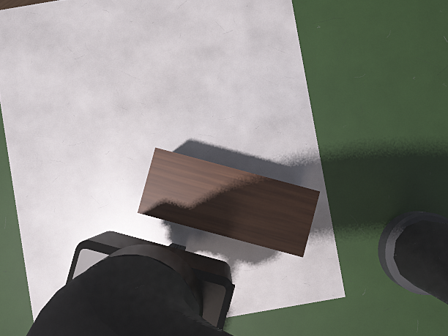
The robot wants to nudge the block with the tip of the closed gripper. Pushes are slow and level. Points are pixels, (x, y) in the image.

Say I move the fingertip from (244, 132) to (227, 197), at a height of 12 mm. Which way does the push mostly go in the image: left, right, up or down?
down

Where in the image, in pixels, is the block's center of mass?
(227, 200)

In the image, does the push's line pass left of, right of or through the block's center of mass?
Through it

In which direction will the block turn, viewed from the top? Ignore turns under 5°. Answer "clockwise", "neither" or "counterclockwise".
neither
